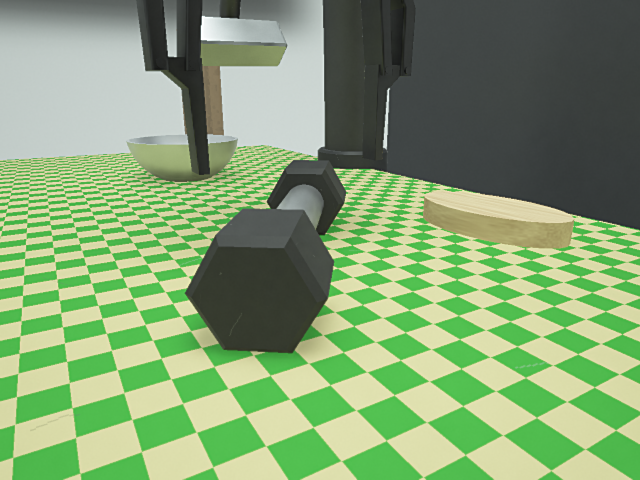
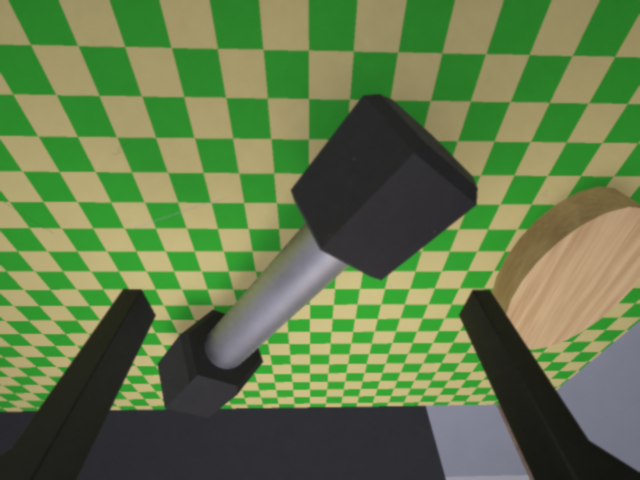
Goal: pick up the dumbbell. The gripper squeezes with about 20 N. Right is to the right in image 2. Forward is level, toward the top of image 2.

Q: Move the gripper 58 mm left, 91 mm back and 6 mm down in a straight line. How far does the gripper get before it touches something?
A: All the way
